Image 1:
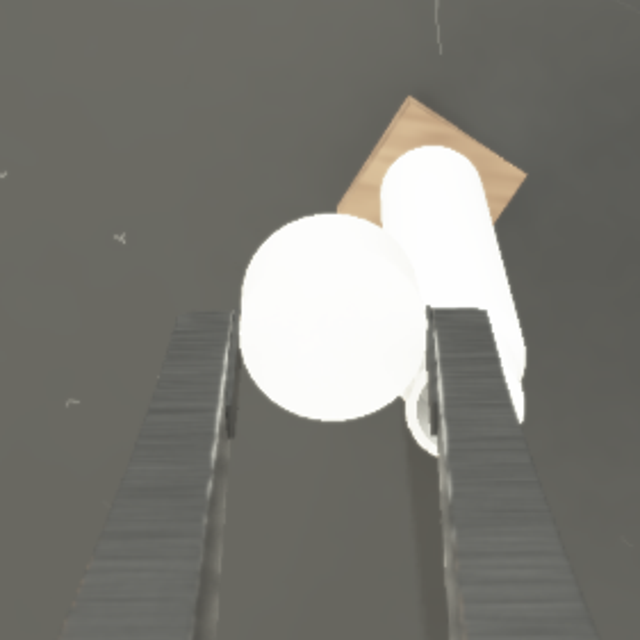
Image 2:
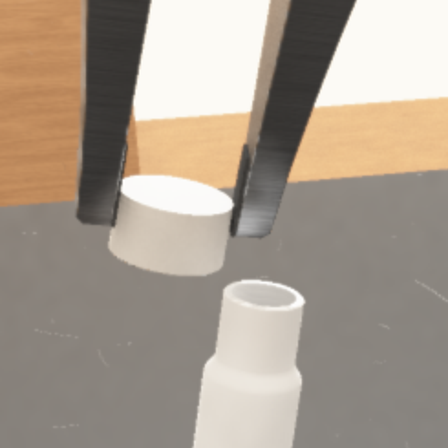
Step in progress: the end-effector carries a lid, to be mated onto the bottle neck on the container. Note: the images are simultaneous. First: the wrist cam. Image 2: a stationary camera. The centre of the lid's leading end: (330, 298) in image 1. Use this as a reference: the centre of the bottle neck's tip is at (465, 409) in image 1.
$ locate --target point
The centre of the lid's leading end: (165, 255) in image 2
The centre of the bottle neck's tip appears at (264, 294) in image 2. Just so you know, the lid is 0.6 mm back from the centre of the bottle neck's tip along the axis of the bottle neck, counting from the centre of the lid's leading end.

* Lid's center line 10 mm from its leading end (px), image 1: (333, 330)
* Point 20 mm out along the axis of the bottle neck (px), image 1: (477, 488)
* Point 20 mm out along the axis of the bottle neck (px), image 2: (280, 184)
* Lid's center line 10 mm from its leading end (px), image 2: (174, 202)
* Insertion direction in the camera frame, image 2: [-0.19, 0.91, 0.36]
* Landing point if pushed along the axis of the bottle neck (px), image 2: (165, 258)
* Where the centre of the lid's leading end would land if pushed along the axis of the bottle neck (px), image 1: (330, 296)

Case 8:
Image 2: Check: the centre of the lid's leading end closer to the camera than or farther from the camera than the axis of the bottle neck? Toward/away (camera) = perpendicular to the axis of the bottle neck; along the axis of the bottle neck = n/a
Farther

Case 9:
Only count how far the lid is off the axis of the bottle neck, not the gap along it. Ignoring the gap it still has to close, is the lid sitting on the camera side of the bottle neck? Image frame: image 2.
No

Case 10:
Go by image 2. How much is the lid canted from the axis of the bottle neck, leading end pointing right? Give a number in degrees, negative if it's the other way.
-2

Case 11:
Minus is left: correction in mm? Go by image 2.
17.5 mm

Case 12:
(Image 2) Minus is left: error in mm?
-17.5 mm
